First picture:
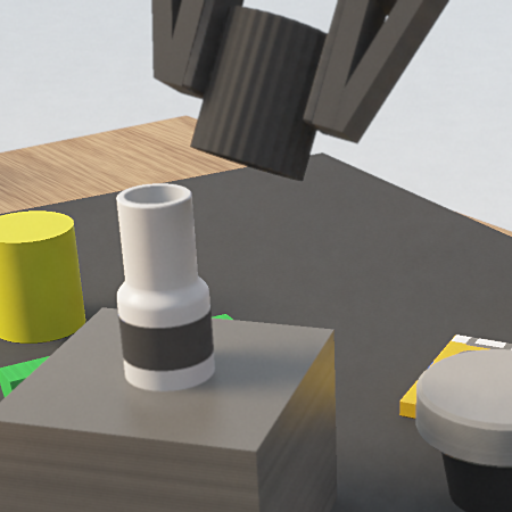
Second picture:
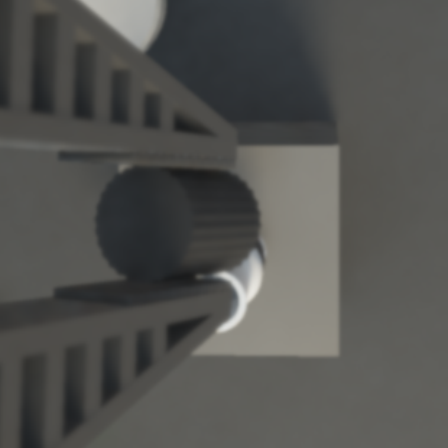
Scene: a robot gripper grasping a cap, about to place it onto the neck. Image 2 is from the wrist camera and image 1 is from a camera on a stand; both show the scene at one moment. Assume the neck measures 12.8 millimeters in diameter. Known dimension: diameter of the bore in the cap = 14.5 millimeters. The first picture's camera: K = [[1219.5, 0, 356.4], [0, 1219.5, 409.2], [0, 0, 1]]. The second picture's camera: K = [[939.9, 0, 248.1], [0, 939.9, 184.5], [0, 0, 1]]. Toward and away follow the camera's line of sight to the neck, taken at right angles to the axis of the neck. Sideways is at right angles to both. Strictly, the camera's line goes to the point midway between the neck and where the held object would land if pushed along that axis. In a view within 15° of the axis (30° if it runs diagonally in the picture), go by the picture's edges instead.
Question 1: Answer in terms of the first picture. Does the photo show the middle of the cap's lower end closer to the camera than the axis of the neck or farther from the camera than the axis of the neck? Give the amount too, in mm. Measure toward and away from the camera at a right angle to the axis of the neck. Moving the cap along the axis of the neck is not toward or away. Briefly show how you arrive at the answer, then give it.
The first picture: leading end at x=246, y=164, neck at x=154, y=194
The second picture: leading end at x=214, y=221, neck at x=213, y=300
Let g be the gap along the axis, d the offset away from the first picture's camera, and s the offset to the right in the first picture
s ≈ 15.8 mm
In the first picture it looks 4.0 mm out along the axis: 0.95 g + 0.3 d - 0.01 s = 4.0
In the second picture it looks -4.7 mm across the axis (right is positive): -0.74 d - 0.67 s = -4.7
Solving: g = 6.9 mm, d = -8.0 mm
Final answer: 8.0 mm closer
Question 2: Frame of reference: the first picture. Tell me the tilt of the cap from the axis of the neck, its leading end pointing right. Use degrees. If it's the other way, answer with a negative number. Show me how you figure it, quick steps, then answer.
Leading end at x=246, y=164
20 mm back along its center line: x=280, y=44
If it were straight, that would be at x=240, y=40
The difference has a component of 41.9 px right
At about 6.23 px/mm, that's 41.9 / 6.23 = 6.7 mm
Its rear end leans asin(6.7 / 20) = 20° that way, so its leading end points left
Final answer: -20
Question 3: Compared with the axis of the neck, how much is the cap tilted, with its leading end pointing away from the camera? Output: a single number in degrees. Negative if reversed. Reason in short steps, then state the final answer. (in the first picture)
If it were straight, the cap would be seen about 73° from end-on
It's seen about 92° from end-on
Its rear end leans 92 - 73 = 19° farther from the camera, so its leading end points closer to the camera
Final answer: -19
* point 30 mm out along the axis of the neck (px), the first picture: x=137, y=14
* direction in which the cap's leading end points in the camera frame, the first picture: [-0.28, 0.95, 0.12]
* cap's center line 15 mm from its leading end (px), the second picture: x=169, y=222
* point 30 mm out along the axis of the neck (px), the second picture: x=192, y=360
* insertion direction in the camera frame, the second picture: [0.08, -0.20, 0.98]
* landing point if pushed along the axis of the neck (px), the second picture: x=218, y=212
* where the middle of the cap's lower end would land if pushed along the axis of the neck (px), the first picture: x=248, y=204
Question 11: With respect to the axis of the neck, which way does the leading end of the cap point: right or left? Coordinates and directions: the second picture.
right
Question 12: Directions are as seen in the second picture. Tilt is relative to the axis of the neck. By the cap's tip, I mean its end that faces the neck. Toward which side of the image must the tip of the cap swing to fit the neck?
Left
